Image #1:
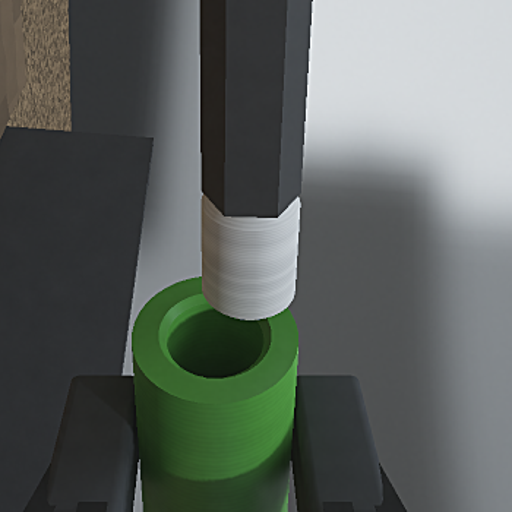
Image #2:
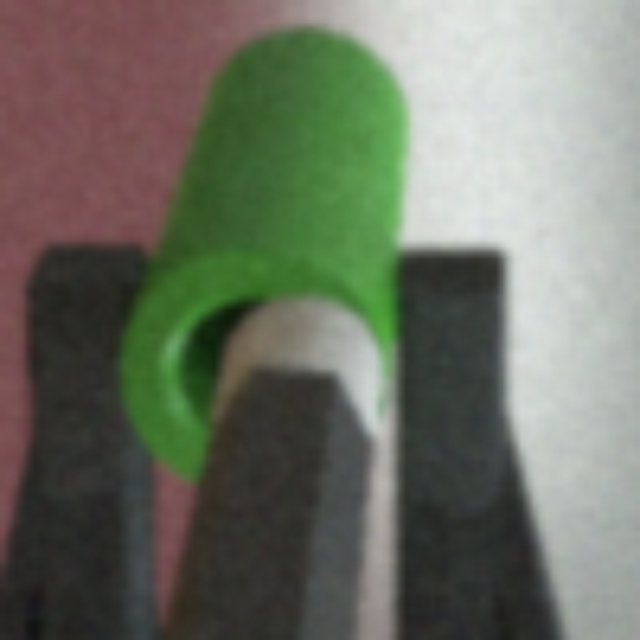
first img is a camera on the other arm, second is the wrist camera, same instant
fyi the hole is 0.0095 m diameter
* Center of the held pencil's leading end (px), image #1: [248, 293]
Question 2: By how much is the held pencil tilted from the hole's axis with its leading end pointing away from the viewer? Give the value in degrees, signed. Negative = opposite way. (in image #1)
-1
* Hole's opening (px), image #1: [215, 332]
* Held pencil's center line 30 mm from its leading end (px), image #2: [269, 569]
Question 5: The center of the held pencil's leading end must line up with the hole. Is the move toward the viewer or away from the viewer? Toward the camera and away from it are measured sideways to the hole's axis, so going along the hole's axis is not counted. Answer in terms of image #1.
Toward
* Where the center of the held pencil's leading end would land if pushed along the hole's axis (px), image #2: [307, 346]
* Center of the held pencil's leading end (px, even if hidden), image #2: [304, 364]
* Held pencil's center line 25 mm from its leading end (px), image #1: [254, 54]
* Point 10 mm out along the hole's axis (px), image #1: [215, 249]
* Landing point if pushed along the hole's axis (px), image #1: [247, 317]
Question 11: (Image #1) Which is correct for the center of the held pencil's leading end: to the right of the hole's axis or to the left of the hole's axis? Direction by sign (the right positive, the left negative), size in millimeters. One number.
+3
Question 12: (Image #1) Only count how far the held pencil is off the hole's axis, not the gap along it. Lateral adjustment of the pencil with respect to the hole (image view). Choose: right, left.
Left
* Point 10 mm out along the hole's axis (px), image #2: [240, 439]
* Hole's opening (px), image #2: [253, 376]
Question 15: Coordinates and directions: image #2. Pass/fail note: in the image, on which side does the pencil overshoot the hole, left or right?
Right
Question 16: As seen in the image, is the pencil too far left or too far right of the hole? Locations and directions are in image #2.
Too far right
